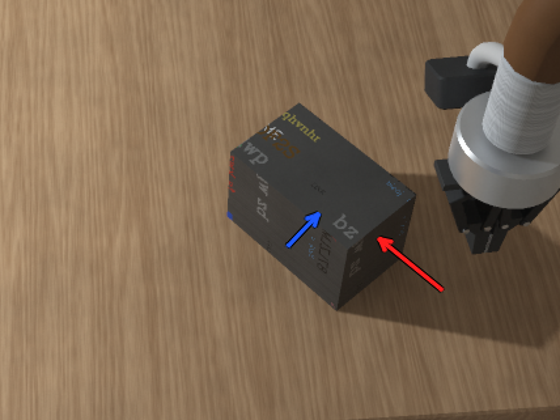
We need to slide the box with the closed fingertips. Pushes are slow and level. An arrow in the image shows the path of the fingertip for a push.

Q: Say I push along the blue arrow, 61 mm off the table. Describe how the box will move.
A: It slides, and turns counterclockwise by about 15° (seen from above).
